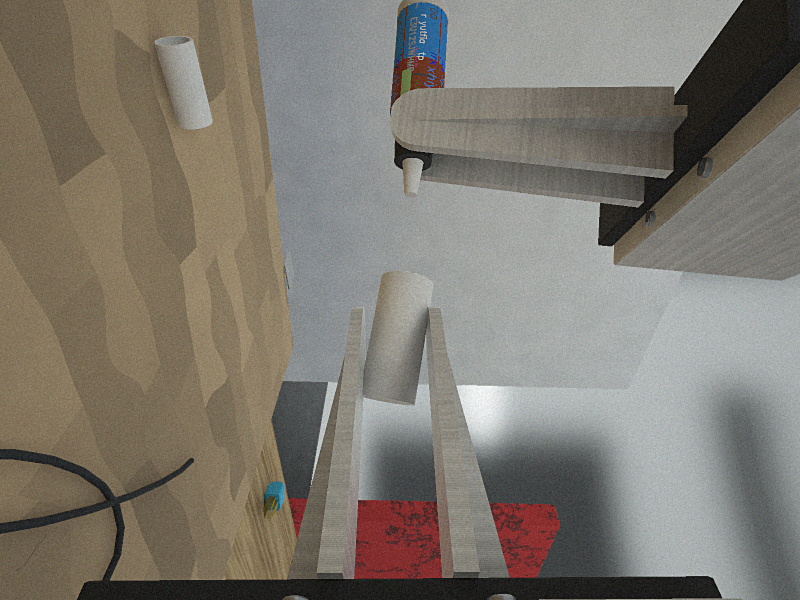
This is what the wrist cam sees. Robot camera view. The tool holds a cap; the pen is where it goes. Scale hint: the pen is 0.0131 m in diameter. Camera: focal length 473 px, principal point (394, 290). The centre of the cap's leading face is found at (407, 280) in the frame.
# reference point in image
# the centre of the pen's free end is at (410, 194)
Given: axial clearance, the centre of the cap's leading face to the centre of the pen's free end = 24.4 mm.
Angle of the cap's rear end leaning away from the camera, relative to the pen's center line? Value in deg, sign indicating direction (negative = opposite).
-4.9

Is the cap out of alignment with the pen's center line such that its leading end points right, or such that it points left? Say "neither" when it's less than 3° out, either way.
right

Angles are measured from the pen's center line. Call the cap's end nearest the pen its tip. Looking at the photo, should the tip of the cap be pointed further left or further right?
It should be pointed further left.

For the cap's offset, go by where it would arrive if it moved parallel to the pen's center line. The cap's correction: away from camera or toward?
Toward the camera.

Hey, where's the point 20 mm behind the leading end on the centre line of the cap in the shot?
(397, 341)

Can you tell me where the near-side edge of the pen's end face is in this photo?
(410, 192)

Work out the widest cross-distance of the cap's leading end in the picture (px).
52

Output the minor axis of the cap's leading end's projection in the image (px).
17

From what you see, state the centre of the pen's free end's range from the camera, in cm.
14.9 cm

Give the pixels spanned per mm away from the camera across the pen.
1.3

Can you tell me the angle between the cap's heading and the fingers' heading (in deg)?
33.9

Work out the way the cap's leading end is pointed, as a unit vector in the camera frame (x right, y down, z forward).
[0.17, -0.94, 0.29]

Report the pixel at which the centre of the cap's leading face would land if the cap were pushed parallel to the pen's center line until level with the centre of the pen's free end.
(412, 208)

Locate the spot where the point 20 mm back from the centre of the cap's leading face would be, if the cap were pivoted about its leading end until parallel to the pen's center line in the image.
(403, 342)
